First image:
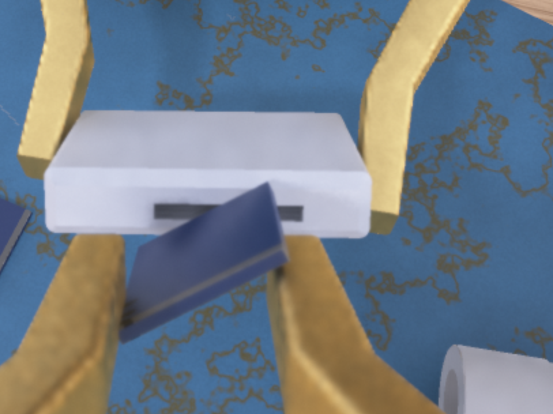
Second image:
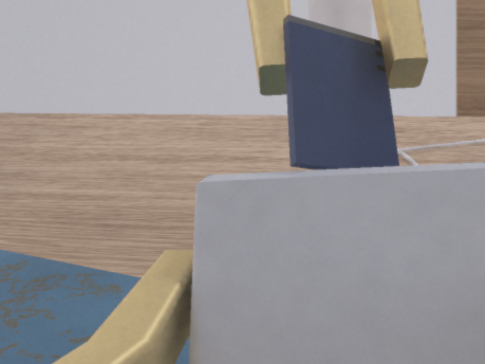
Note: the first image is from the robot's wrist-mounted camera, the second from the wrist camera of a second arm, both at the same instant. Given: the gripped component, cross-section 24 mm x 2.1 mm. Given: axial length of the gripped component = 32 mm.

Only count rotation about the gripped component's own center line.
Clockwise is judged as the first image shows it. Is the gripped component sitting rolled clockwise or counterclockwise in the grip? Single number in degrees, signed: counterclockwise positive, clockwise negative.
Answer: 28

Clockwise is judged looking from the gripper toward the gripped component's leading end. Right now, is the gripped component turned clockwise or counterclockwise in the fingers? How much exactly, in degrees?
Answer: 28° counterclockwise

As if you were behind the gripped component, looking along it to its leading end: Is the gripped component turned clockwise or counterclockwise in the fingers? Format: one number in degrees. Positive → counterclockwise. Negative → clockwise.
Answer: 28
